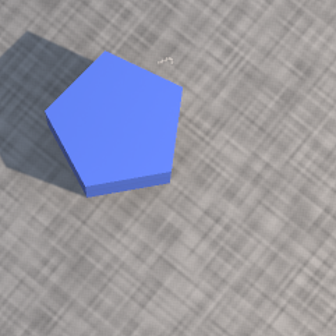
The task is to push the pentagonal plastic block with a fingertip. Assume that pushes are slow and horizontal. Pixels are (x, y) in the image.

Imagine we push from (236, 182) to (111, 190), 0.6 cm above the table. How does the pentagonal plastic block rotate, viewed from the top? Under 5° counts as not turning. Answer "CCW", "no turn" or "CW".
CW
